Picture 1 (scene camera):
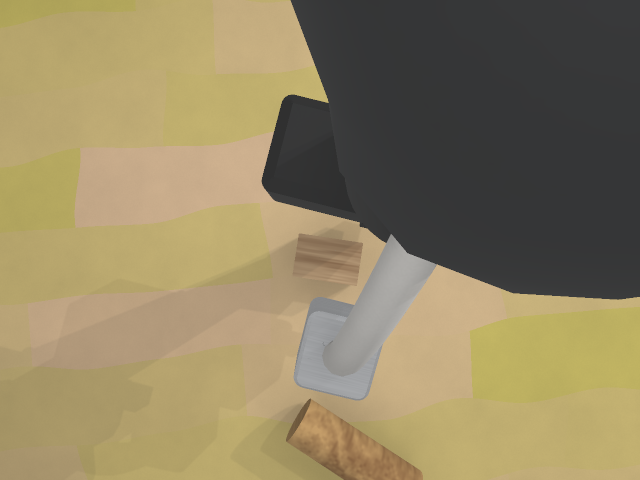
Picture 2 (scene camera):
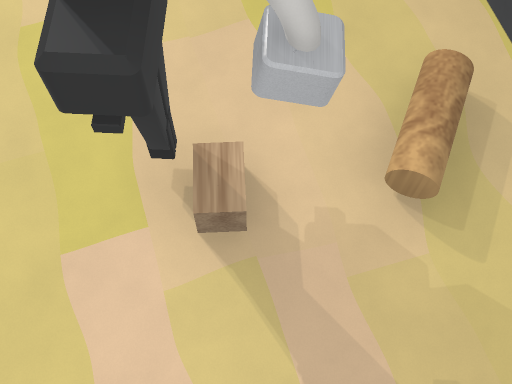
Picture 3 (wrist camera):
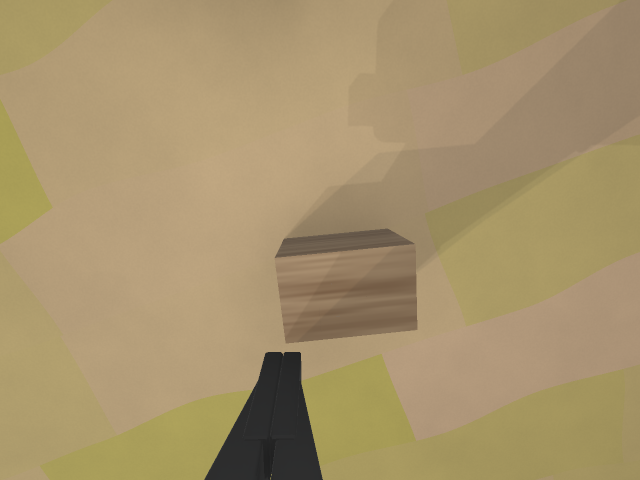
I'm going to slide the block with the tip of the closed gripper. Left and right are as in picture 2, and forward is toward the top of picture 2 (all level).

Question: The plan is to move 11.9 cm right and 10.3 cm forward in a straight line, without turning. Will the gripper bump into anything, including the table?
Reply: No
